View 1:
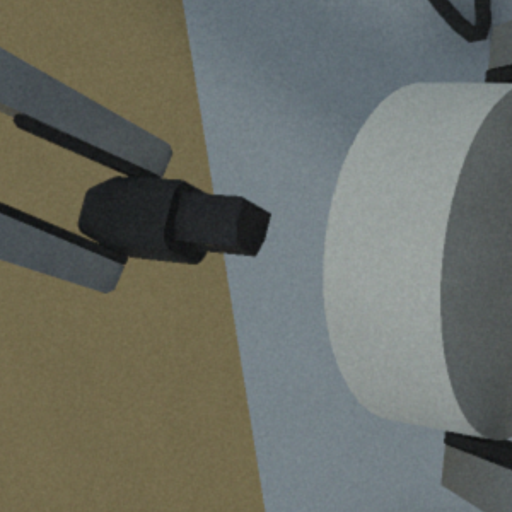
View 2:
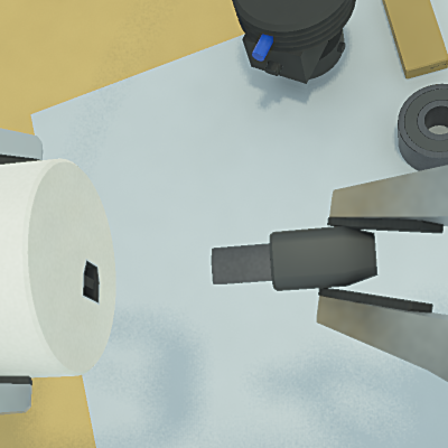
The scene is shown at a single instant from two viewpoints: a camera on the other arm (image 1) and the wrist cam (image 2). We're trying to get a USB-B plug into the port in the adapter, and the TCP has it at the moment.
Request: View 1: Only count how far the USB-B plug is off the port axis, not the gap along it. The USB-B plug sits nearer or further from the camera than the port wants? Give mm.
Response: Nearer, 5.1 mm.
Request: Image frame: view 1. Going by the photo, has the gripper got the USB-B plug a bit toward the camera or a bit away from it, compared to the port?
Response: A bit toward the camera, 5.1 mm.
